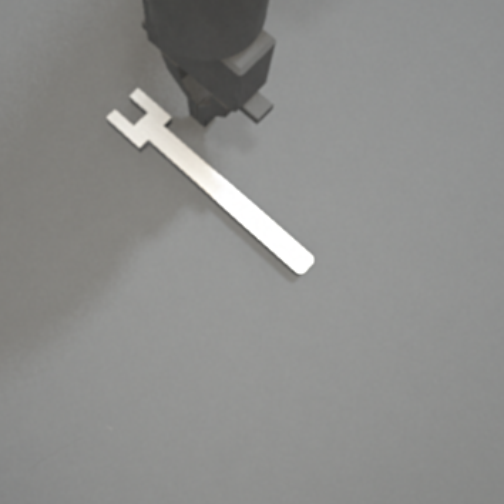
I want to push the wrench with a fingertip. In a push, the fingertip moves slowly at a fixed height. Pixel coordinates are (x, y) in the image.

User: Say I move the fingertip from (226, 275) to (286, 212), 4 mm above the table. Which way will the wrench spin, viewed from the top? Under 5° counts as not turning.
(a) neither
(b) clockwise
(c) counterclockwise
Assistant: c
